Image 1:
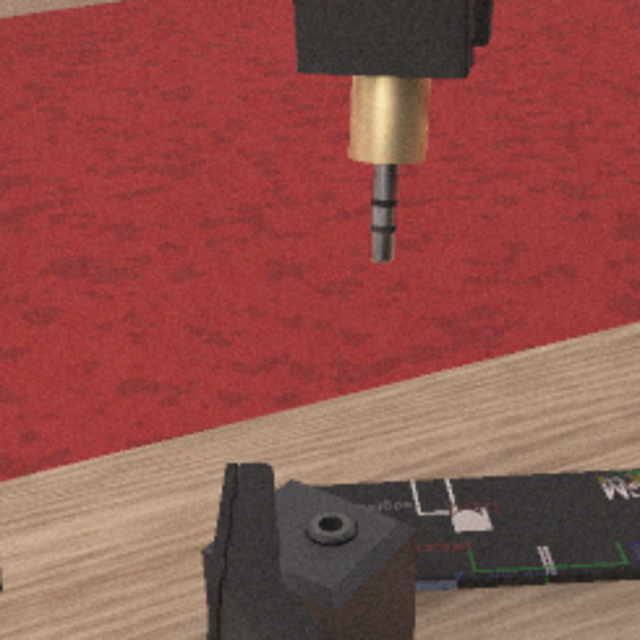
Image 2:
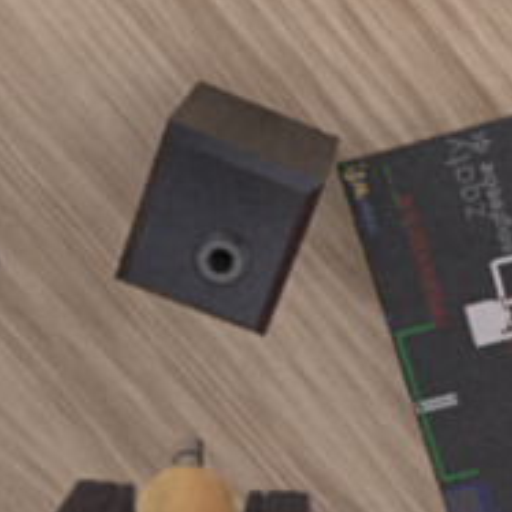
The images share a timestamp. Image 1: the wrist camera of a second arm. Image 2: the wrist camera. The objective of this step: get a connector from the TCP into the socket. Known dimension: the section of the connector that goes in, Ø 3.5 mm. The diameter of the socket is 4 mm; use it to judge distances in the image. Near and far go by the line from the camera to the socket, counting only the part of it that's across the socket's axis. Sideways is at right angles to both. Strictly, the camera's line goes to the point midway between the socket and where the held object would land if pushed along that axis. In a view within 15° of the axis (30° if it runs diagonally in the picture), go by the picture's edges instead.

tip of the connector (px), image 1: [381, 260]
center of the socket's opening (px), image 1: [331, 524]
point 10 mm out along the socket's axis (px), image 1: [329, 471]
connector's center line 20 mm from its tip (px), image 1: [389, 110]
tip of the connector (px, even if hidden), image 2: [189, 446]
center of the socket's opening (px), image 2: [220, 260]
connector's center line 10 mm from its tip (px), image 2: [187, 489]
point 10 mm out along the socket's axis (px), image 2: [209, 285]
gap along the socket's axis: 44 mm
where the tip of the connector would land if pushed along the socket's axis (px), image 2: [242, 309]
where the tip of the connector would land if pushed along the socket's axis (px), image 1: [380, 519]
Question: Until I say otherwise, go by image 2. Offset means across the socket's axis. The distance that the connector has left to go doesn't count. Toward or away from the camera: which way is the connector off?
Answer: Away from the camera
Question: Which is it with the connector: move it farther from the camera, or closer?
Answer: Move it closer to the camera, 5 mm.
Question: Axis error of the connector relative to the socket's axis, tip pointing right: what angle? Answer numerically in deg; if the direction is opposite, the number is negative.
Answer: -9
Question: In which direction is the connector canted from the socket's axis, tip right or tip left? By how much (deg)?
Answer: left, 9°
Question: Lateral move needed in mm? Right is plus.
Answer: -6 mm
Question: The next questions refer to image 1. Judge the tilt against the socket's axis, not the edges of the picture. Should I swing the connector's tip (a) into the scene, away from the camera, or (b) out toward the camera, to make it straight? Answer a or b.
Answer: a
